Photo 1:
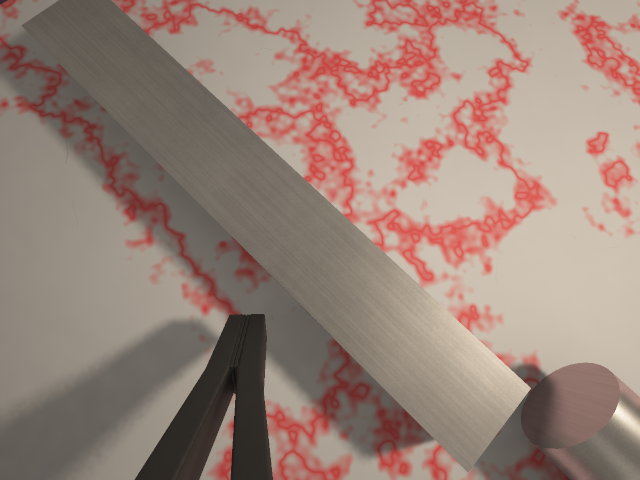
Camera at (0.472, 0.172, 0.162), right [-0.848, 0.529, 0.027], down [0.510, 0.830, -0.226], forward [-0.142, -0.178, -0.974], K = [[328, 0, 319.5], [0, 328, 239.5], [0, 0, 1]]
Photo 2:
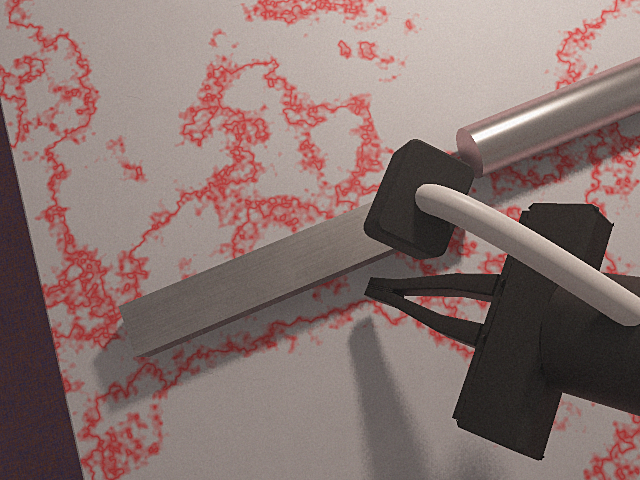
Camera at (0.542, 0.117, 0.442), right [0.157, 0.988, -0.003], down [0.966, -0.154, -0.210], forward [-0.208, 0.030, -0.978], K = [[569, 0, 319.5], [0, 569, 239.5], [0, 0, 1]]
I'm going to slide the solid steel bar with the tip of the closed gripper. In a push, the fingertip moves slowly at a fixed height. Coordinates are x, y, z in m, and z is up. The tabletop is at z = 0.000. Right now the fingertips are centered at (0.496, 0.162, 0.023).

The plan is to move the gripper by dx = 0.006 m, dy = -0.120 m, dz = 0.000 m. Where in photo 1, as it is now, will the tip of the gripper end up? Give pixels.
(112, 110)

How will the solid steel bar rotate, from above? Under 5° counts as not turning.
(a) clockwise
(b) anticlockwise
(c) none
c
